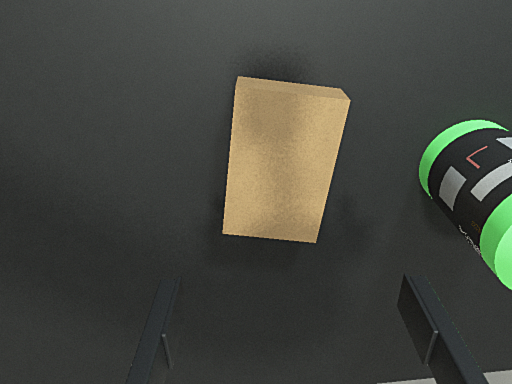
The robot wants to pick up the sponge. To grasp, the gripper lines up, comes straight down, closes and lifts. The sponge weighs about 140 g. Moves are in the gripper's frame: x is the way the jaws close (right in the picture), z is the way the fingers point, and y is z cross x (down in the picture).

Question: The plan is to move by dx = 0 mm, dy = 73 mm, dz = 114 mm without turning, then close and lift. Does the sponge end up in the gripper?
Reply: No.
